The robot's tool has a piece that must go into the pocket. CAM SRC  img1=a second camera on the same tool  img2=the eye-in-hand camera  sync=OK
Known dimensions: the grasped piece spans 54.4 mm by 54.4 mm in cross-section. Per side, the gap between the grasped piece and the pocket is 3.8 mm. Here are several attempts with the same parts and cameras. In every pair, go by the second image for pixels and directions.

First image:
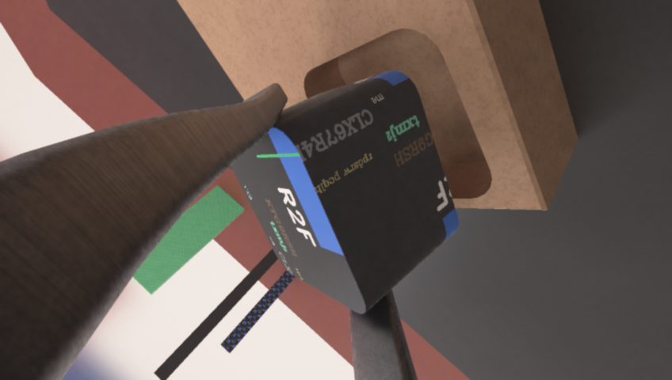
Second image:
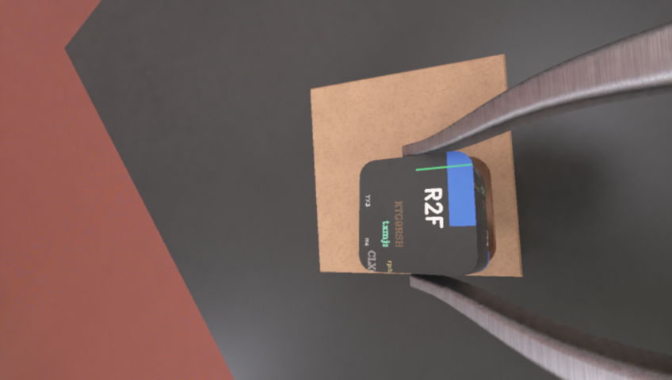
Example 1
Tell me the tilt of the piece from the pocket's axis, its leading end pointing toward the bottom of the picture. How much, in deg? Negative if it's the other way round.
10
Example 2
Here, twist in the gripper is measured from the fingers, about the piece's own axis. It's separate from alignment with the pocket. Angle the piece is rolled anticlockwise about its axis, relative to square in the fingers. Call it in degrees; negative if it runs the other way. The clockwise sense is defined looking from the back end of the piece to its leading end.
1
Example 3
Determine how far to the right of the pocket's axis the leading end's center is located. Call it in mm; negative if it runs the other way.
0.3
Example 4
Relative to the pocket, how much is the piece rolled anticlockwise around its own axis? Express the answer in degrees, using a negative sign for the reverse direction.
0
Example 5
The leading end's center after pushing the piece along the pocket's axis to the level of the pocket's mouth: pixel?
(436, 219)
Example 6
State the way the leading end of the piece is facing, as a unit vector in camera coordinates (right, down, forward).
[0.49, 0.19, 0.85]

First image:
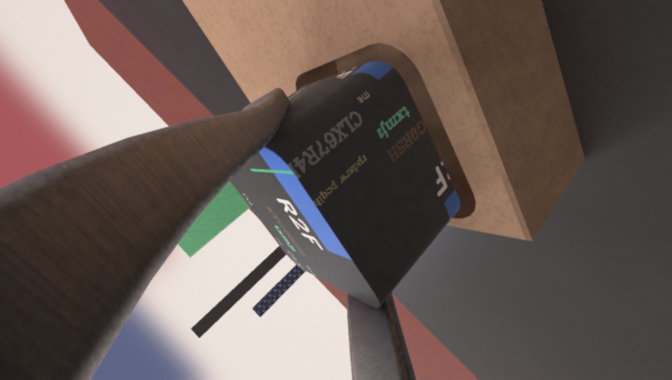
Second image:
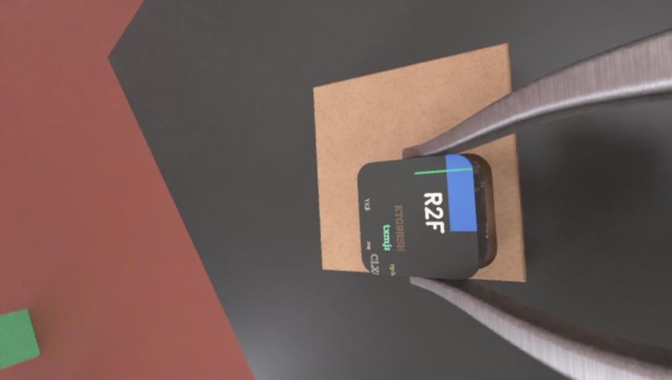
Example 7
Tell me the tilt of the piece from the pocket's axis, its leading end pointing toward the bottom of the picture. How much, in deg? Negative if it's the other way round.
0
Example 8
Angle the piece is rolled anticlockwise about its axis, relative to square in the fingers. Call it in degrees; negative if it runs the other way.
0
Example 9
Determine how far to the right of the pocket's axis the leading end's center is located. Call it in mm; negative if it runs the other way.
0.0
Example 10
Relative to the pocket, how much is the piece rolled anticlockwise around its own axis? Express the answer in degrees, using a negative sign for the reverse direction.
0
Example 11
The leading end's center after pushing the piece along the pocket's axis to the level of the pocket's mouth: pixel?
(434, 211)
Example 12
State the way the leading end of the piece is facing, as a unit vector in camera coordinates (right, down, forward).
[0.48, 0.01, 0.88]
